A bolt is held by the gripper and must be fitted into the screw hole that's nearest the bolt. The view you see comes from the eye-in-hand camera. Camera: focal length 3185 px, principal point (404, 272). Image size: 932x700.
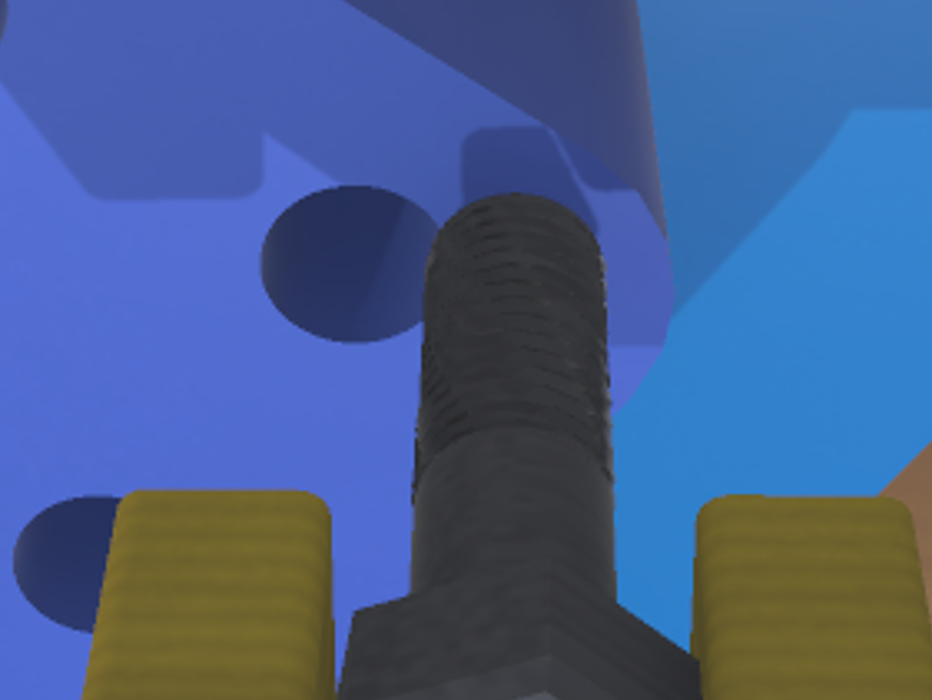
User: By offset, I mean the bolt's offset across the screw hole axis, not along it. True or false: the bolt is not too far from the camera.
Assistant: True

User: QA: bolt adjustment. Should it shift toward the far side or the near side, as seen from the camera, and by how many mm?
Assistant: Far side, 1 mm

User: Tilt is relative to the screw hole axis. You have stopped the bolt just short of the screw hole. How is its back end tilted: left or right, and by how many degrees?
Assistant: Left, 2°

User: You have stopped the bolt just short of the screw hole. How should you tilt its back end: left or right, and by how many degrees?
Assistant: Right, 2°

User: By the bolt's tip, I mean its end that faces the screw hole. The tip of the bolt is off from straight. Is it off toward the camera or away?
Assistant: away

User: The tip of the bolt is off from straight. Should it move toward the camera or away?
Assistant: toward
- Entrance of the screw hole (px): (355, 265)
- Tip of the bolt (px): (515, 266)
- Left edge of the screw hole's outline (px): (260, 267)
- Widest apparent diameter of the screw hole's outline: 190 px
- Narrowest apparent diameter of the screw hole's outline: 157 px
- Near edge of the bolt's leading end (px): (515, 190)
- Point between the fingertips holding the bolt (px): (512, 610)
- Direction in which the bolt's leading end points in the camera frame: [0.03, -0.52, 0.85]
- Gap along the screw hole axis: 2 mm
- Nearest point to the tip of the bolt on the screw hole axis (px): (354, 284)
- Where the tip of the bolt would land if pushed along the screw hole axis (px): (514, 248)
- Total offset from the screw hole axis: 9 mm
